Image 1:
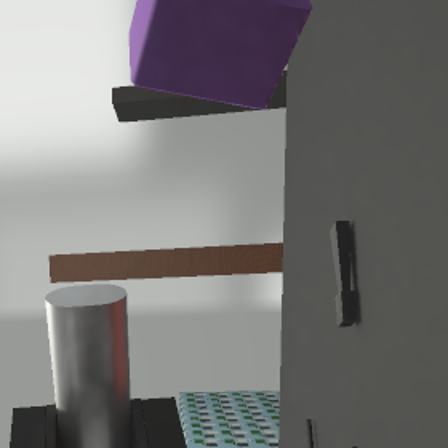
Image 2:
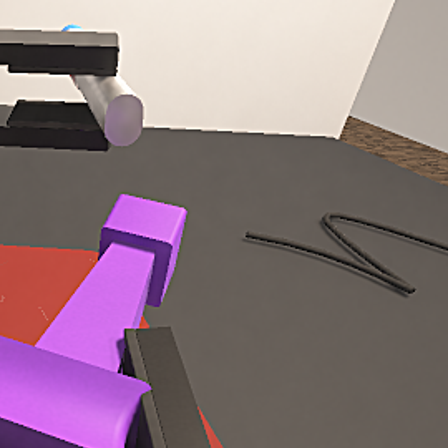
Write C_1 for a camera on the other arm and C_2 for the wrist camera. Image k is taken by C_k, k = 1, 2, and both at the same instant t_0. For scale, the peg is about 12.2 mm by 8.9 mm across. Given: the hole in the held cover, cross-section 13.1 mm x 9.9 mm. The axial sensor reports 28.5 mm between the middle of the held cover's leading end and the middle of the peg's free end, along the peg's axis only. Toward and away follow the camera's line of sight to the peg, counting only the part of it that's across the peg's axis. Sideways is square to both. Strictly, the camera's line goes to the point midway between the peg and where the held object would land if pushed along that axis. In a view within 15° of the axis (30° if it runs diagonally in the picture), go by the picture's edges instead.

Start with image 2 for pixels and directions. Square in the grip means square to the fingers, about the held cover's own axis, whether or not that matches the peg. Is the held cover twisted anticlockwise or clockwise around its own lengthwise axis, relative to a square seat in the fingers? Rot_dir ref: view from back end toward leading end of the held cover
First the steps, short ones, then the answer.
Across its leading end, its midline runs from [115, 225] to [180, 241]
Square in the fingers, that would run from [115, 227] to [180, 239]
So it's rolled about 4° clockwise
=> clockwise
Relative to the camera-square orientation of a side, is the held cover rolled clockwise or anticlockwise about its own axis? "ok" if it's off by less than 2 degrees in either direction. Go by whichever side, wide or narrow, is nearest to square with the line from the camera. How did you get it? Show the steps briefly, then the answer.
Across its leading end, its midline runs from [115, 225] to [180, 241]
Square to the camera, that would run from [116, 220] to [178, 246]
So it's rolled about 12° anticlockwise
=> anticlockwise
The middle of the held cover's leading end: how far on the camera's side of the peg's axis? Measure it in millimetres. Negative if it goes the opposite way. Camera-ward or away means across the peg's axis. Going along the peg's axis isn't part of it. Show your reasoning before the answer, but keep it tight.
Image 2: leading end at [147, 233], peg at [124, 120]
Image 1: leading end at [194, 70], peg at [85, 295]
Let g be the gap along the axis, d the offset away from image 2's camera, and s the offset to the right in image 2
s ≈ -7.9 mm
In image 2 it looks 21.7 mm out along the axis: 0.32 g + 0.94 d + 0.07 s = 21.7
In image 1 it looks 27.2 mm out along the axis: 0.94 g + 0.19 d + 0.28 s = 27.2
Solving: g = 28.5 mm, d = 14.0 mm
=> -14.0
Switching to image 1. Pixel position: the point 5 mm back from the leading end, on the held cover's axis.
[208, 29]
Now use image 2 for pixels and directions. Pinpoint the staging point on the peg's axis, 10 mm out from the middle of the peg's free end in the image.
[132, 132]
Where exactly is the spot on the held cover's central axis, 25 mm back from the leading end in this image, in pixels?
[110, 313]
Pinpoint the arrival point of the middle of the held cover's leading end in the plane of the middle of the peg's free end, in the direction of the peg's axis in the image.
[122, 185]
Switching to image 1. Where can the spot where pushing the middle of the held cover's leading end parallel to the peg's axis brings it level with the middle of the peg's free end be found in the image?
[191, 283]
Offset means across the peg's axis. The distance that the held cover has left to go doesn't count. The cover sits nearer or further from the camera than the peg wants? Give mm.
Further, 2.7 mm.
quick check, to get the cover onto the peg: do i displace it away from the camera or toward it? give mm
toward the camera, 2.7 mm
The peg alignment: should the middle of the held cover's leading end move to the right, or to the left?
left
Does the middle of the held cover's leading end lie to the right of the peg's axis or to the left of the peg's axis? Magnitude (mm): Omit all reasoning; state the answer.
15.7 mm right
